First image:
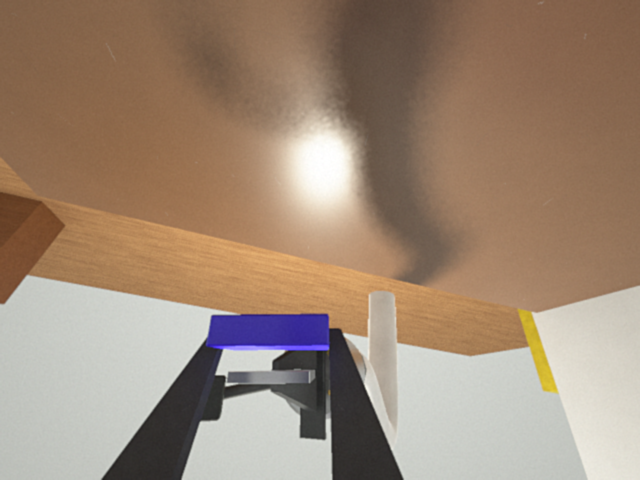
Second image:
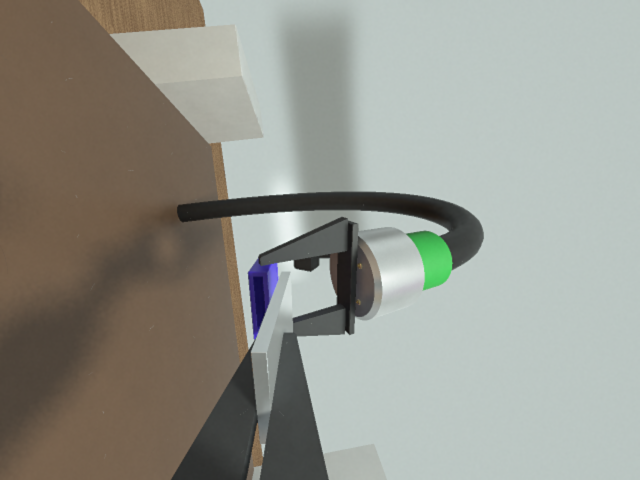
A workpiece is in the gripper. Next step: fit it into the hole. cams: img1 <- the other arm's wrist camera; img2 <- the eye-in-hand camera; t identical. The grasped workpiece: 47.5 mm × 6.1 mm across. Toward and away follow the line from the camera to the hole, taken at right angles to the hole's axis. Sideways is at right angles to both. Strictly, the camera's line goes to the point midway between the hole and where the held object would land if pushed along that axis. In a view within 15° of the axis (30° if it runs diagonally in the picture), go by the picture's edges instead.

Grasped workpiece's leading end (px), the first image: (268, 377)
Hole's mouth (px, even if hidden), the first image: (281, 337)
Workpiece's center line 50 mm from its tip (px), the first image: (281, 374)
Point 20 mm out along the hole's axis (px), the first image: (285, 340)
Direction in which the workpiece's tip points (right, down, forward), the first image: [-0.02, -0.44, -0.90]
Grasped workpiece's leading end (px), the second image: (287, 302)
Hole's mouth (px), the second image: (260, 307)
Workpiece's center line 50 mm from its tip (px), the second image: (274, 354)
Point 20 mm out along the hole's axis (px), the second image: (252, 323)
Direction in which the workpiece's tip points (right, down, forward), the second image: [0.01, -0.29, 0.96]
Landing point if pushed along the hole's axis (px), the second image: (288, 298)
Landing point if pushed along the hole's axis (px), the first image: (265, 377)
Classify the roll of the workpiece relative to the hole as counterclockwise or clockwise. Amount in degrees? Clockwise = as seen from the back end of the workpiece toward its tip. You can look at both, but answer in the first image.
0.0°
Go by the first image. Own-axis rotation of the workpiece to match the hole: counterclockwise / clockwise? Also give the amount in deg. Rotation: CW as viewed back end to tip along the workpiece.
0.0°
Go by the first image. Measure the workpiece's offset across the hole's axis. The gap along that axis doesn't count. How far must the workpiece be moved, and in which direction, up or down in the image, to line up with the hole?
21 mm up
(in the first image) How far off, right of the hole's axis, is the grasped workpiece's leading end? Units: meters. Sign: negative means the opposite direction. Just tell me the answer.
-0.007
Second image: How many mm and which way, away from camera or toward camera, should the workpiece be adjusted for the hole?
14 mm away from the camera.
